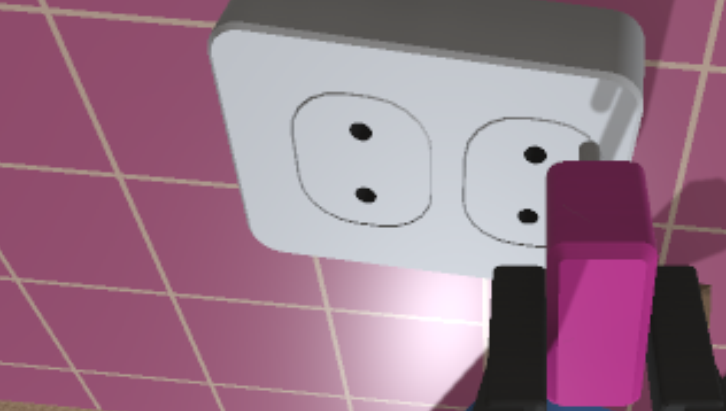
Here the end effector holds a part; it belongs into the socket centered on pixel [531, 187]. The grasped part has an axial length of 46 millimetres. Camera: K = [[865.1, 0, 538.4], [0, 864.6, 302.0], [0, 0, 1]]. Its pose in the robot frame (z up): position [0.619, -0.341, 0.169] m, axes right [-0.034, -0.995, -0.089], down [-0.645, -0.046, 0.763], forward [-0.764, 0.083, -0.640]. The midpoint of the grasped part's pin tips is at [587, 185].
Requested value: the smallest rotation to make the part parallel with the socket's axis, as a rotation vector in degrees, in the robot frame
[-5, -7, 0]

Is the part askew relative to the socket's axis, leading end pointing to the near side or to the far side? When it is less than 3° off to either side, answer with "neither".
Far side

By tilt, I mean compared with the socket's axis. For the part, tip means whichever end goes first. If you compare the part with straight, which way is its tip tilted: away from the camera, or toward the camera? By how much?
Away from the camera, 7.3 degrees

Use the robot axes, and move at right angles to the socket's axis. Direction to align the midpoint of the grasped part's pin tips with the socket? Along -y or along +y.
+y

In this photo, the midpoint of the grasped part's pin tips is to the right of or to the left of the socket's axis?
Right

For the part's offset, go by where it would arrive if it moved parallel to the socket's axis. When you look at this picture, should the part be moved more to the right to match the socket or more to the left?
left

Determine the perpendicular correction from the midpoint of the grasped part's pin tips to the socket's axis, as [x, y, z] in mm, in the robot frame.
[-6.5, 12.9, 0.0]

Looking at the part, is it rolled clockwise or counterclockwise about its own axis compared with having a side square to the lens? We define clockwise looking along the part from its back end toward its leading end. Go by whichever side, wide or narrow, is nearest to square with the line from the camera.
Clockwise

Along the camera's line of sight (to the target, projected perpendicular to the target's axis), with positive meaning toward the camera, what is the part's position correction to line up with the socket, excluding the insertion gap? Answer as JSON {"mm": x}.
{"mm": -8}

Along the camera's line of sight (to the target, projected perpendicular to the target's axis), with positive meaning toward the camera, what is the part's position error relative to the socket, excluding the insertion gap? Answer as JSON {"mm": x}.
{"mm": 8}

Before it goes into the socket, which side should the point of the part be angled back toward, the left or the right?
It should be angled back toward the right.

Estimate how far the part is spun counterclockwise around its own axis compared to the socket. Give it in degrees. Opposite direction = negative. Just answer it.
5.8

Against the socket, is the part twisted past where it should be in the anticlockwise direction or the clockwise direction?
anticlockwise
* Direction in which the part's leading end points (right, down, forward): [0.00, -0.68, 0.73]
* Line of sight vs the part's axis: 35.5°
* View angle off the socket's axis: 42.7°
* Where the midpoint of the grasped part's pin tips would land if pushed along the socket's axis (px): [588, 167]
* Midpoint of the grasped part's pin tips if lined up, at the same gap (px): [528, 205]
